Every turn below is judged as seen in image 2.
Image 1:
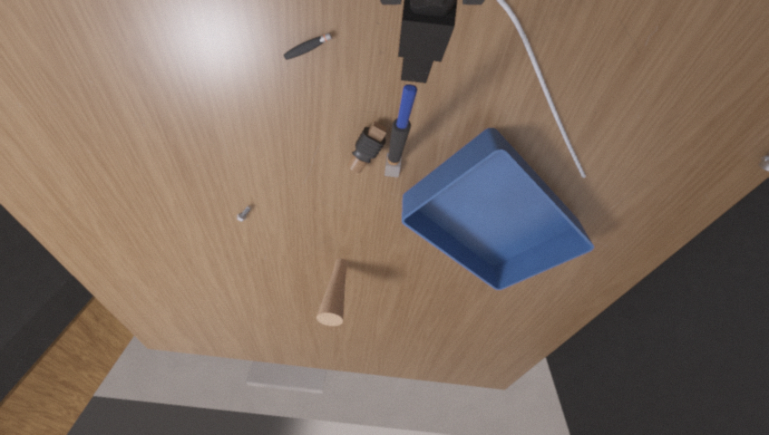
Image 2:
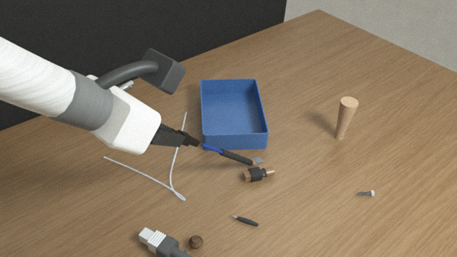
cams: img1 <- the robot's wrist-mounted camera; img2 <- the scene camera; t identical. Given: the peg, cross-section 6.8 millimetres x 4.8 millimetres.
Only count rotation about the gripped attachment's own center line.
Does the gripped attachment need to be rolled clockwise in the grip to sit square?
no
